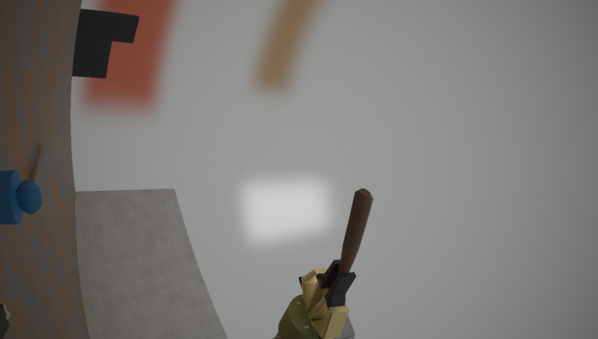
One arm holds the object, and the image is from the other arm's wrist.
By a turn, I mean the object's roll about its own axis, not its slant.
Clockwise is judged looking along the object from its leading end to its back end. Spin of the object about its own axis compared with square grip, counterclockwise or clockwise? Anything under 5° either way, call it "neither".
counterclockwise
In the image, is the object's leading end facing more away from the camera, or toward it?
toward
